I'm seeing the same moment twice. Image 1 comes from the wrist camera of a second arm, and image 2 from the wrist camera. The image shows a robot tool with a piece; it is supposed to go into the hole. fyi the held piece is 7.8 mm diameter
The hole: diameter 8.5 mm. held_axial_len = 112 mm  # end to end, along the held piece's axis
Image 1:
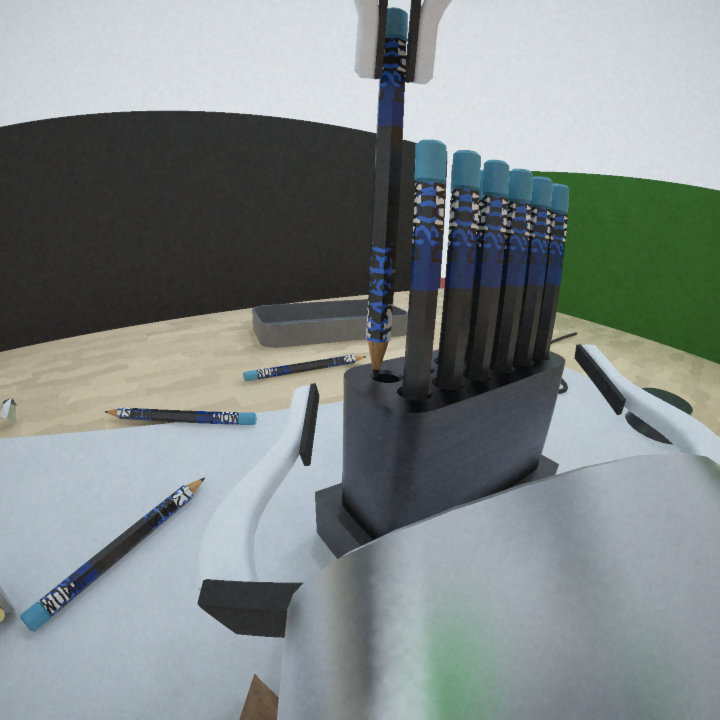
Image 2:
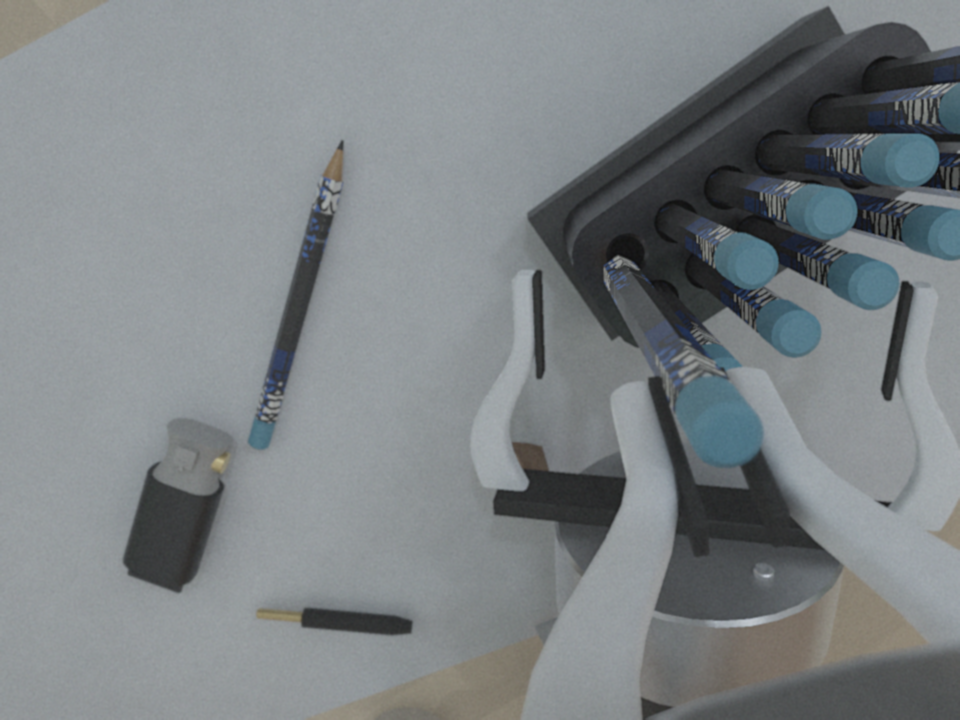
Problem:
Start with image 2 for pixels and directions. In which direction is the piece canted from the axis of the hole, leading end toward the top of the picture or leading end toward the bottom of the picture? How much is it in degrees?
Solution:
Up, 1°
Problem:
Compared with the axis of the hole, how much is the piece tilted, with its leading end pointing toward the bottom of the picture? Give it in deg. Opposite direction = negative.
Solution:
-1
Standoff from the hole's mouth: 0.2 mm
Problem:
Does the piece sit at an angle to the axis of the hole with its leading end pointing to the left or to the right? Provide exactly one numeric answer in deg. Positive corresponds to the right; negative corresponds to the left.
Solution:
-1
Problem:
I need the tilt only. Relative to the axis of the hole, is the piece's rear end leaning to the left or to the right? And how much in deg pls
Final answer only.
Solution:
Right, 1°
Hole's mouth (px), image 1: (386, 376)
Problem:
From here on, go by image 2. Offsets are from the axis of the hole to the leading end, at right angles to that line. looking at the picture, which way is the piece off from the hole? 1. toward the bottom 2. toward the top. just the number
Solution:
1
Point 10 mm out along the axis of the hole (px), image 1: (388, 345)
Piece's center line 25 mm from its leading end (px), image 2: (626, 283)
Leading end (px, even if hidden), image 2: (612, 263)
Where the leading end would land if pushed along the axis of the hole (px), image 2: (612, 263)
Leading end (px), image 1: (375, 378)
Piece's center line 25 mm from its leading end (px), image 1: (380, 297)
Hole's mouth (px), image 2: (627, 254)
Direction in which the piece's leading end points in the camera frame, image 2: [0.04, -0.29, 0.96]
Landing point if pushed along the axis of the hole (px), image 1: (375, 378)
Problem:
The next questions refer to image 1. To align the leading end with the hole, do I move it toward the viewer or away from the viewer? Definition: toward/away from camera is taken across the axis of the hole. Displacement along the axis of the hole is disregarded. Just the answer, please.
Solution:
Away
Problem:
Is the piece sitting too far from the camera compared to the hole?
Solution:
No
